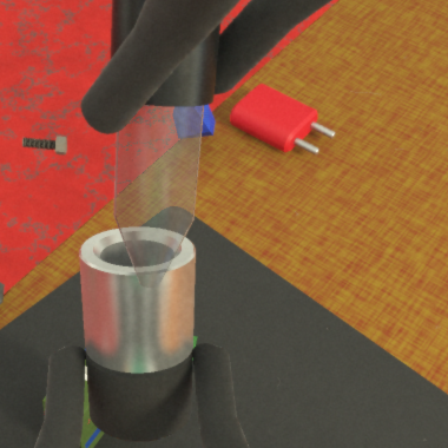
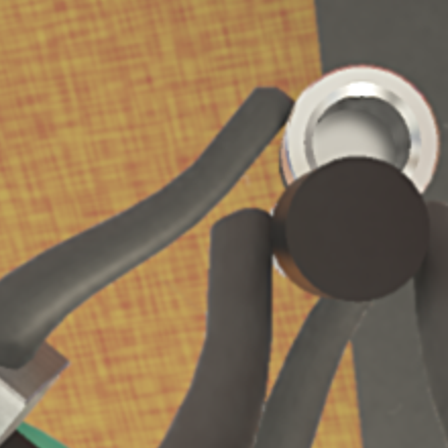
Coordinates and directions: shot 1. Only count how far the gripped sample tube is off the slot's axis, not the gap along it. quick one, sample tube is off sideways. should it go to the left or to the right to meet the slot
to the left
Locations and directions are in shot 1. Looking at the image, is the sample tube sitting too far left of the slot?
No
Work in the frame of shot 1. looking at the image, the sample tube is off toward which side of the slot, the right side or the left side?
the right side
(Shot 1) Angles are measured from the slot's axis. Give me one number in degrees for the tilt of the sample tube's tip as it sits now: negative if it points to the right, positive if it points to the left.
+4°
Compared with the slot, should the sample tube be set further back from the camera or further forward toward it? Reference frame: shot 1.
Further back
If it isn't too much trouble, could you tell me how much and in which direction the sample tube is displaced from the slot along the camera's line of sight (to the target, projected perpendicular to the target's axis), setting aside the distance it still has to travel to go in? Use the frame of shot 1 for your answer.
16 mm toward the camera
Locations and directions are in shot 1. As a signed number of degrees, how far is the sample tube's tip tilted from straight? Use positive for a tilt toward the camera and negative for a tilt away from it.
+4°
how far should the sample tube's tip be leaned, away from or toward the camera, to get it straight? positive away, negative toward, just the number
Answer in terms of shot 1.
+4°
